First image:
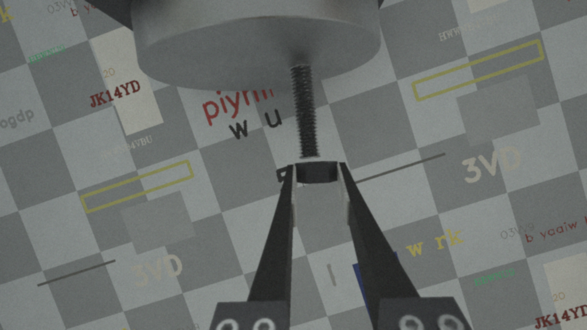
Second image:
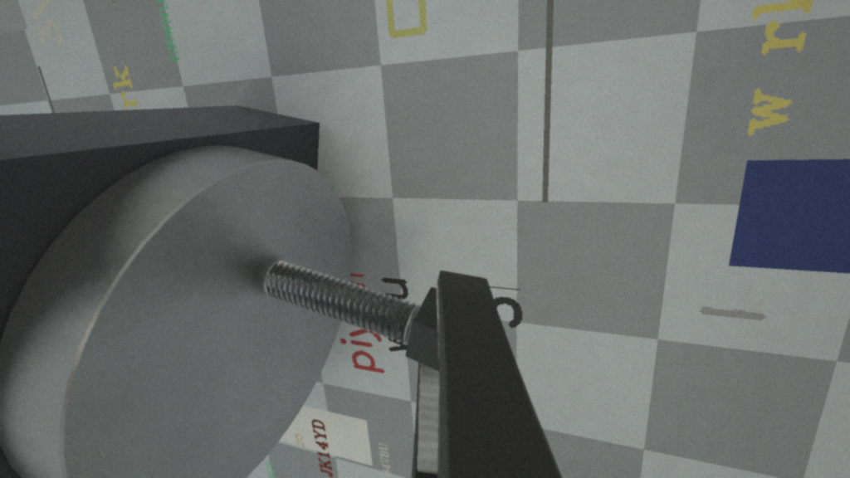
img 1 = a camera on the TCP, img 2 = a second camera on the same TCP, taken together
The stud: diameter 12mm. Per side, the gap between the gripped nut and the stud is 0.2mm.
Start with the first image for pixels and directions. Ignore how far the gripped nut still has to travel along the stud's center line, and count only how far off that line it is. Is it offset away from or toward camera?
Toward
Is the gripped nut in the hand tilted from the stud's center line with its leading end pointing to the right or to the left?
right
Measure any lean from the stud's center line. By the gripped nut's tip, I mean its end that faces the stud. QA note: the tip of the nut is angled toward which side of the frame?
Right
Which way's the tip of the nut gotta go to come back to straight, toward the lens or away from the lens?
Toward
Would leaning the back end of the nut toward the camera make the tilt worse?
Yes
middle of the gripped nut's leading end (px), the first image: [316, 161]
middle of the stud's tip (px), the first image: [310, 157]
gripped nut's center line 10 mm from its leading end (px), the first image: [317, 181]
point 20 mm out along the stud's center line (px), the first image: [313, 195]
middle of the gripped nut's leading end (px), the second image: [422, 320]
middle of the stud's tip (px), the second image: [414, 325]
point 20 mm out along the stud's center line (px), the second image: [483, 348]
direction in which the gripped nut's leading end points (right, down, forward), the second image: [-0.91, -0.32, 0.28]
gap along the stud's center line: 2.4 mm
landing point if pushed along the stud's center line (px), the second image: [414, 318]
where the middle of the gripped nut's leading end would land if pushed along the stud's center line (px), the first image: [315, 157]
